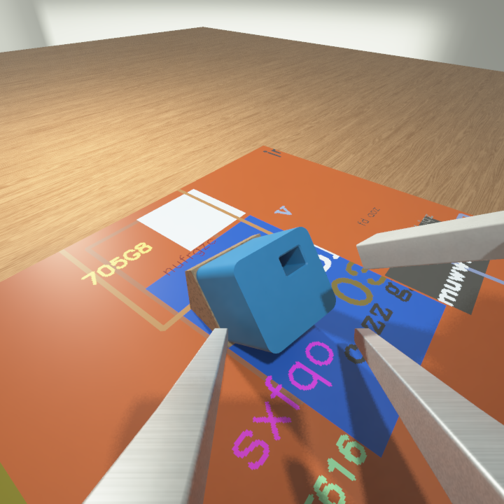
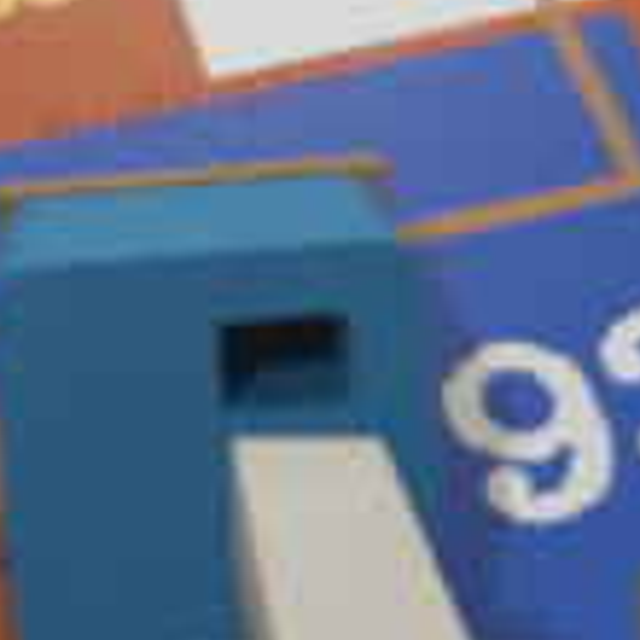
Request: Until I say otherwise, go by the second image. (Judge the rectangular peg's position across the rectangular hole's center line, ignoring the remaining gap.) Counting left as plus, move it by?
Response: -1 mm

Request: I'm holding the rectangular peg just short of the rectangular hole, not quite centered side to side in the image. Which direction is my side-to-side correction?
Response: Rightward.

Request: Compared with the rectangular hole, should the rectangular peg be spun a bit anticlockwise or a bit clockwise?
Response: anticlockwise

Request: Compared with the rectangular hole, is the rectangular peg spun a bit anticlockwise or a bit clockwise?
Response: clockwise
